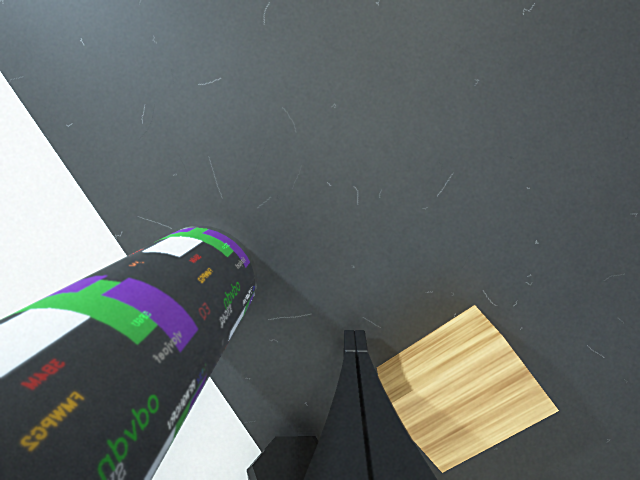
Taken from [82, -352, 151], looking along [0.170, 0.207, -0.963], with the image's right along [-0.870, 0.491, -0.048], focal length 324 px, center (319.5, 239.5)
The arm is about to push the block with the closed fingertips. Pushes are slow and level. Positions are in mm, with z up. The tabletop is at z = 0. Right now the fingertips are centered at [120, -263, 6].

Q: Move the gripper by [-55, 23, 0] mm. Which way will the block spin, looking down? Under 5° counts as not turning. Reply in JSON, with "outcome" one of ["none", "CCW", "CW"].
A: {"outcome": "CW"}

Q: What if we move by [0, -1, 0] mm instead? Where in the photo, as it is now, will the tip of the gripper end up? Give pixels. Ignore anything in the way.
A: [353, 345]
